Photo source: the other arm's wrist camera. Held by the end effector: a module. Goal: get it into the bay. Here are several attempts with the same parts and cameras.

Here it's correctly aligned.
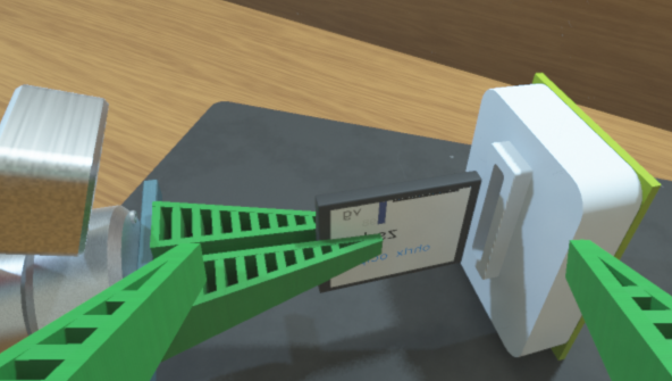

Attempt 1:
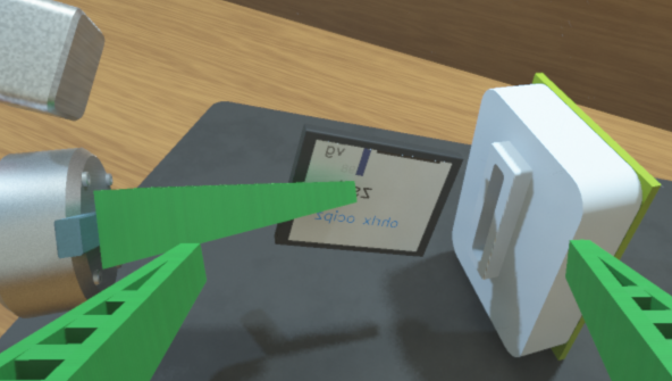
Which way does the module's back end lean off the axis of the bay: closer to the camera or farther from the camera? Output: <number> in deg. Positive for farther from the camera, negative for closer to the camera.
-8
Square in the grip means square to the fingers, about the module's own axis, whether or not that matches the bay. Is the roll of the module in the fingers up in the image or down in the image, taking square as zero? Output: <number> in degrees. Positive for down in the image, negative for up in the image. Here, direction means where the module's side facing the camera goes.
30
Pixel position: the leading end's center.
(440, 206)
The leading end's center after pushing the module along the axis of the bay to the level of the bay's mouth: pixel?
(480, 199)

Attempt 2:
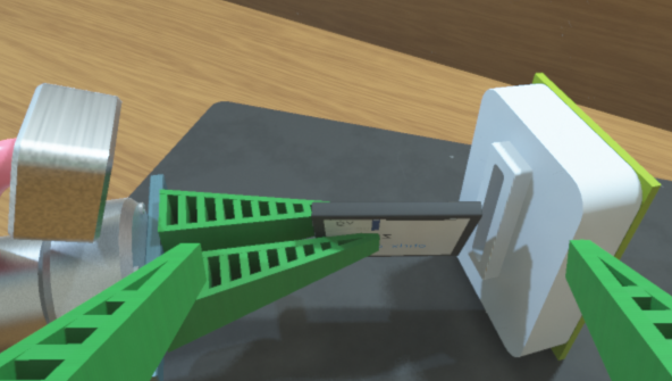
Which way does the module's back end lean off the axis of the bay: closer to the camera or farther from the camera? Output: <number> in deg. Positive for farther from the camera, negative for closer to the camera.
11
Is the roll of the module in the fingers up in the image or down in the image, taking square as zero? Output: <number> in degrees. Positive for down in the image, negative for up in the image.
22
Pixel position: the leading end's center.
(468, 231)
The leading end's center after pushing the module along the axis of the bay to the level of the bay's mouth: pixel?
(487, 227)

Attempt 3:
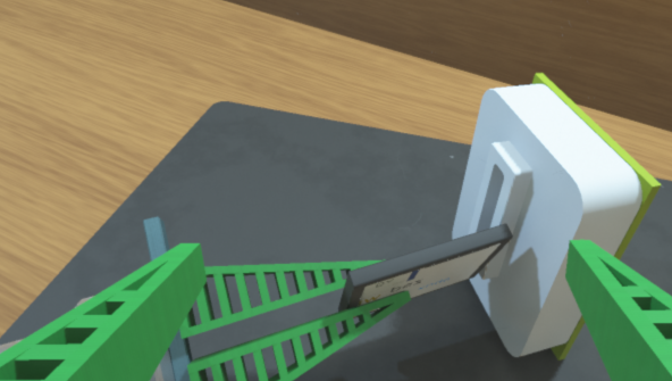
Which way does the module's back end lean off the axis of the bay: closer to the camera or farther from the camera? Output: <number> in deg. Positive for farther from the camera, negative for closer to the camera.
-1
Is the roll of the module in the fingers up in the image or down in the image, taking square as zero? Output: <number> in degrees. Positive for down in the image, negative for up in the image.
-16
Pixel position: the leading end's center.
(488, 252)
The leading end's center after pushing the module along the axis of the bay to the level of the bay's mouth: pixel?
(492, 251)

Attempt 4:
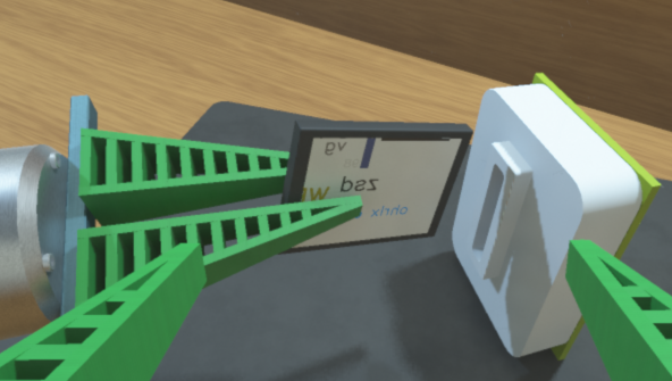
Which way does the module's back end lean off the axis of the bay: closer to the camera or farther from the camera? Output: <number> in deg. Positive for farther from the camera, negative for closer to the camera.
-13
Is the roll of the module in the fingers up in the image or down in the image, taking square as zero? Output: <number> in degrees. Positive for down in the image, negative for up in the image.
-24
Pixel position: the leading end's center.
(449, 182)
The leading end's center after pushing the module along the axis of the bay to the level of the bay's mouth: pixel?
(498, 175)

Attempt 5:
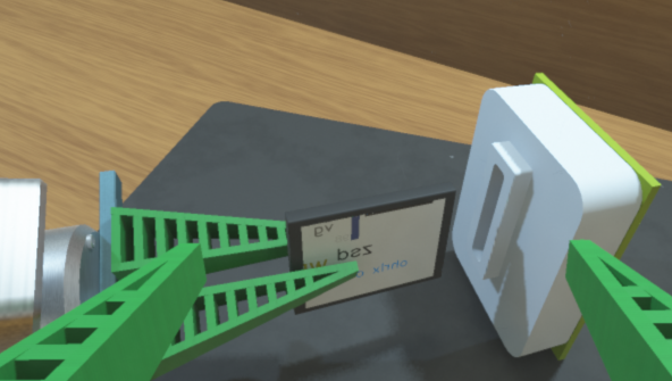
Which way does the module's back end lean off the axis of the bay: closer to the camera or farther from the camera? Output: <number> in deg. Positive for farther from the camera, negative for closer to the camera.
-1
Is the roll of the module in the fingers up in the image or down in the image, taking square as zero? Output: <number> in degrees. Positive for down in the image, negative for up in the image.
-25
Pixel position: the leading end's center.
(445, 232)
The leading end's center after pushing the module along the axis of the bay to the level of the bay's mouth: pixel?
(488, 223)

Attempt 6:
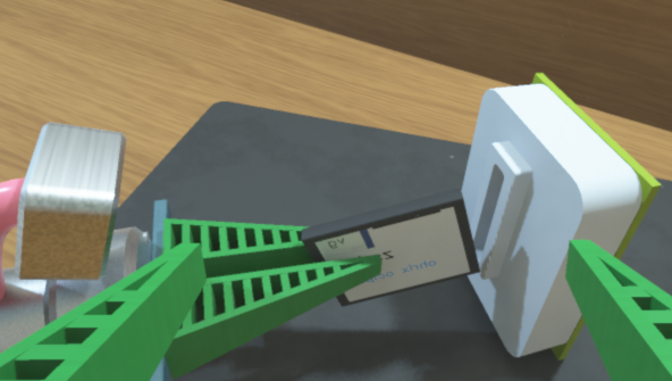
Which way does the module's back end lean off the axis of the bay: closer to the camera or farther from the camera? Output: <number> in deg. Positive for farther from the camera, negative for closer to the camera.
22
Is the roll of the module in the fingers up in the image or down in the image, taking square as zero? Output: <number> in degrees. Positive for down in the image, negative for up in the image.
-2
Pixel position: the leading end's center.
(471, 232)
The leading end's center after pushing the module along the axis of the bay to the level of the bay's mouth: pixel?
(493, 228)

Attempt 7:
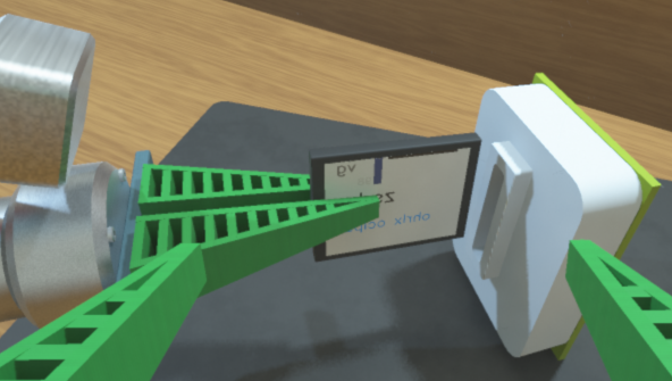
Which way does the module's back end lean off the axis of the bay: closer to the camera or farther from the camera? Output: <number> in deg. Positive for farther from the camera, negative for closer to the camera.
1
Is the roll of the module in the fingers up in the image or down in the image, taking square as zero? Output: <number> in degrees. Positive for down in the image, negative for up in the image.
0
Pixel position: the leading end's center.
(469, 187)
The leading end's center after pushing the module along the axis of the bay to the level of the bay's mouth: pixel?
(490, 184)
